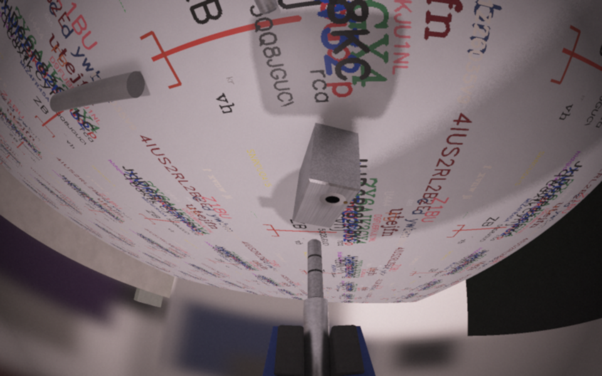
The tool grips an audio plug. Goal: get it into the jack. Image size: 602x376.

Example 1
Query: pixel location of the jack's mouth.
(332, 199)
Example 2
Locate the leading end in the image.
(314, 241)
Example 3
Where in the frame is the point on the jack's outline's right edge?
(339, 200)
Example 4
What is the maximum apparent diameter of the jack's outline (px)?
15
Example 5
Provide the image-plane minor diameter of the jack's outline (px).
7
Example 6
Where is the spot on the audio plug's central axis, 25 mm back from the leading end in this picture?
(315, 290)
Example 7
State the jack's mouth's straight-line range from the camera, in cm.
10.5 cm
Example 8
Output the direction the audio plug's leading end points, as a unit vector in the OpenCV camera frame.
[0.01, -0.64, 0.77]
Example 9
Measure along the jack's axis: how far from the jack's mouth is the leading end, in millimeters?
15.3 mm
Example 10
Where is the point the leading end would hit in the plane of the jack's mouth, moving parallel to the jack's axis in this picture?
(317, 212)
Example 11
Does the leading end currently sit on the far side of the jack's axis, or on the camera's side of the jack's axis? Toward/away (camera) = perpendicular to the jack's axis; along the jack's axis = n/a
far side
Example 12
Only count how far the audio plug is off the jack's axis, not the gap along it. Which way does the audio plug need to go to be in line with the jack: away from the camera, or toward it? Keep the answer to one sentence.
It needs to go toward the camera.
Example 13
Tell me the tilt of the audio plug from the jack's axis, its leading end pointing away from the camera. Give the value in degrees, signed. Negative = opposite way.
+17
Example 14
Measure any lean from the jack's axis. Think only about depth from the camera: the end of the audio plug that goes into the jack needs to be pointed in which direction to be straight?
Toward the camera
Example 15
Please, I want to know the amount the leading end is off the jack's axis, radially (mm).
15.5
